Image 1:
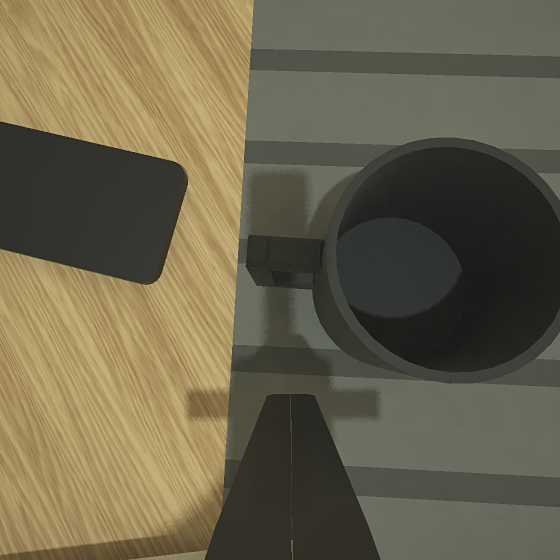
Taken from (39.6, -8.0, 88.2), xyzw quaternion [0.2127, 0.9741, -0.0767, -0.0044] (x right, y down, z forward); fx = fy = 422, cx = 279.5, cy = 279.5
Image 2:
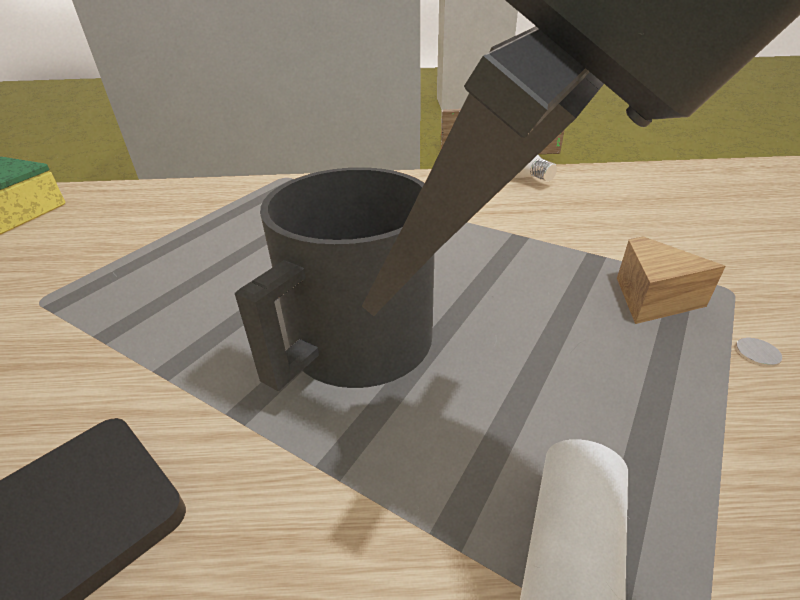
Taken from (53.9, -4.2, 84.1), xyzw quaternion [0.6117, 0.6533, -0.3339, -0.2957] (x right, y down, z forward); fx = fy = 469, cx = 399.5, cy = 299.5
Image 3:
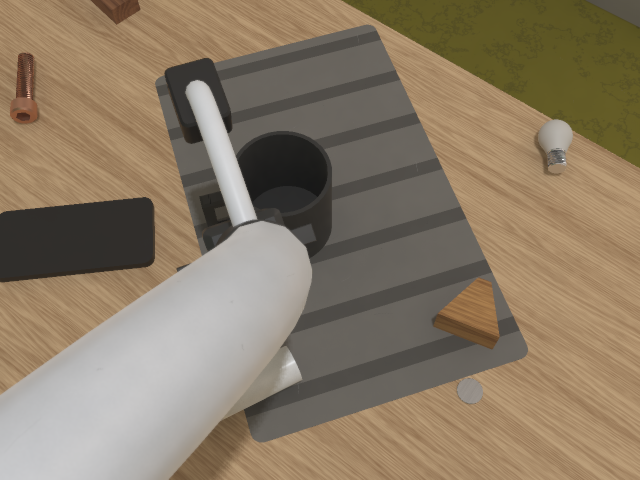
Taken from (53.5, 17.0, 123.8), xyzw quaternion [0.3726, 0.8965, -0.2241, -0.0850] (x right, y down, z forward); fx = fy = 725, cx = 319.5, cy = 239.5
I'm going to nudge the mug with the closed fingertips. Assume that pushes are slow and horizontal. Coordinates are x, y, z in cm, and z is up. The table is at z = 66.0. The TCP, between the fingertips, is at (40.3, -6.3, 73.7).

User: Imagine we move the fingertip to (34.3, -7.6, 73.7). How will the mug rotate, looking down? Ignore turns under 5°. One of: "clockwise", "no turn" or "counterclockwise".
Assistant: counterclockwise
